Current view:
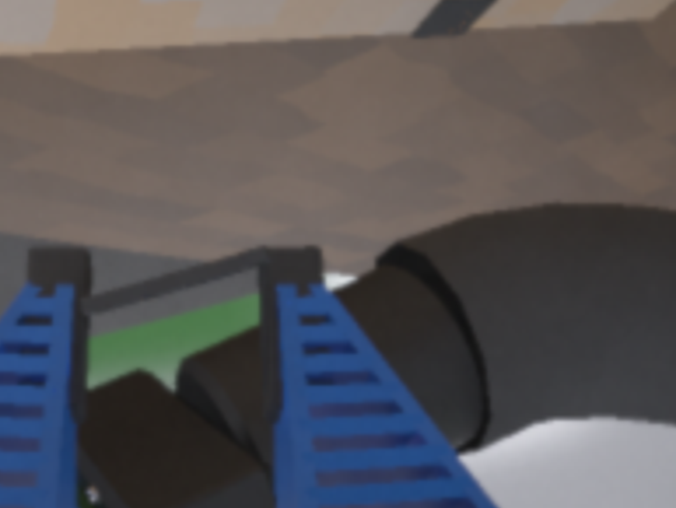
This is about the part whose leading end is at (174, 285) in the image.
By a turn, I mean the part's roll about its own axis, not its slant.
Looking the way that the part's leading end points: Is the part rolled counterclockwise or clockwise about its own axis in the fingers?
Counterclockwise
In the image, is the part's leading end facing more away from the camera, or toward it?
Away
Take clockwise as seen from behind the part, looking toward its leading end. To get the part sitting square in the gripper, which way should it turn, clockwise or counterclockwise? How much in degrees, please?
16° clockwise
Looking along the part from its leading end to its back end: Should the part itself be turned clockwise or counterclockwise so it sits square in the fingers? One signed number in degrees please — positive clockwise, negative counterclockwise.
-16
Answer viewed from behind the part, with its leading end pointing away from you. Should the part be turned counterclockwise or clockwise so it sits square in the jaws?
Clockwise
